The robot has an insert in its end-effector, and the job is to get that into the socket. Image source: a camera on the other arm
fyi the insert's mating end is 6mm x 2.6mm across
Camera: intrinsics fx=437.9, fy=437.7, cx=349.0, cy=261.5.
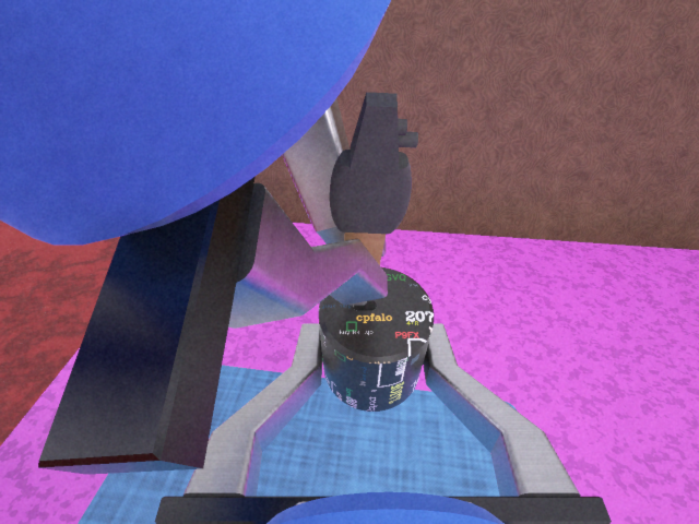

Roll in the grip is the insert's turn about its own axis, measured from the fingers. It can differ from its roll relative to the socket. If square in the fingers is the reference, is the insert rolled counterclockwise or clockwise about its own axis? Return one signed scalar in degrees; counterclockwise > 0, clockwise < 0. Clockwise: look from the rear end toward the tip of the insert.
0
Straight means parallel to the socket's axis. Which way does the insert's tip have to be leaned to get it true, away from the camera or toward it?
Toward
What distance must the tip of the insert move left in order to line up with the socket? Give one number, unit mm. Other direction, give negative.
-3
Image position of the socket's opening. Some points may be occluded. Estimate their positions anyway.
[364, 305]
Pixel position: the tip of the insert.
[356, 301]
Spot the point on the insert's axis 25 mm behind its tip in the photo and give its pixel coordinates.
[362, 252]
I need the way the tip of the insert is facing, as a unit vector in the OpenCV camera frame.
[-0.05, 0.53, 0.85]
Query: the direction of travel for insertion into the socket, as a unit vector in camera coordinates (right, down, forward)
[0.00, 0.64, 0.76]
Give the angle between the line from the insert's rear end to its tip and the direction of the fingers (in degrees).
27
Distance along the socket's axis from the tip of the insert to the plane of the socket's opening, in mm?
2 mm
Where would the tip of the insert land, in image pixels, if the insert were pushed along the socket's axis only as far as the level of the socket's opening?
[356, 304]
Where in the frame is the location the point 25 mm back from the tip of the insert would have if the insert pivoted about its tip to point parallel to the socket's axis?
[357, 241]
